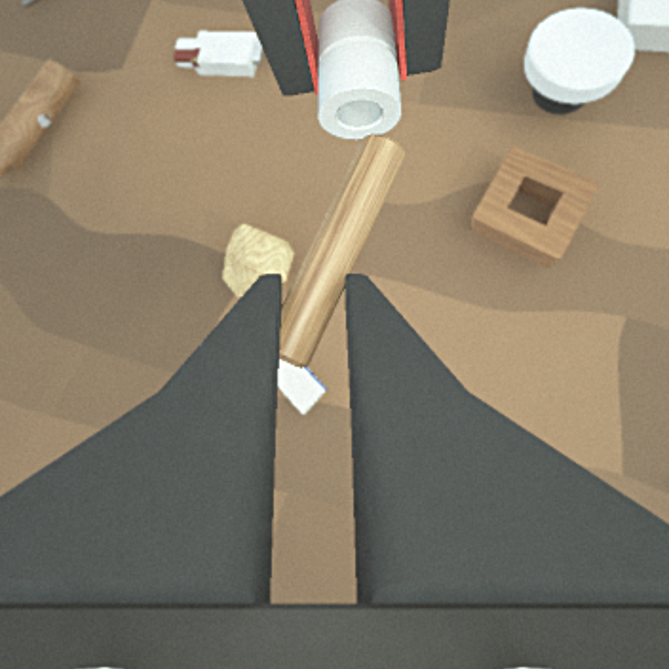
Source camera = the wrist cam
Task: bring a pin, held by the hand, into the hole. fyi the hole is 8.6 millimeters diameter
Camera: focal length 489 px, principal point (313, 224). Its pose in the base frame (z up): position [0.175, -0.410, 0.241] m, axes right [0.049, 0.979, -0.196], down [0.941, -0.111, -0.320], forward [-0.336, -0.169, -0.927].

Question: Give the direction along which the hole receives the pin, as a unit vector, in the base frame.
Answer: [-1.00, 0.03, -0.09]

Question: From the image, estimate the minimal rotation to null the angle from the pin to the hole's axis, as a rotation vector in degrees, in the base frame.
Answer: [-3, -5, 27]

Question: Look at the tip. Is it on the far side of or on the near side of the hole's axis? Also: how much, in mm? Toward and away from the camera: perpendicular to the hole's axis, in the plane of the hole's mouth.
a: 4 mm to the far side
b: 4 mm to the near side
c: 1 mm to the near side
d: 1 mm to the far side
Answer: c

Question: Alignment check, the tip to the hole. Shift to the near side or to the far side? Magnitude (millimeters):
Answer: far side, 1 mm

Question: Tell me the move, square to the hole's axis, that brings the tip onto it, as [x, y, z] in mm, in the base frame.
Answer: [-0.1, -4.6, -1.0]

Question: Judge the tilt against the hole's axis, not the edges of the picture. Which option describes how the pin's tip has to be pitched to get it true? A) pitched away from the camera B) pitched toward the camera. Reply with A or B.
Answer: A
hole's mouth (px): (359, 115)
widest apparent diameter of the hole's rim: 45 px
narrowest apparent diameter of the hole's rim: 27 px
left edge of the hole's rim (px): (337, 117)
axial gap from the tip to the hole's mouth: 8 mm
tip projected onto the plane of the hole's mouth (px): (383, 109)
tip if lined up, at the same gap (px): (361, 149)
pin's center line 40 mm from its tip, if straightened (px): (402, 371)
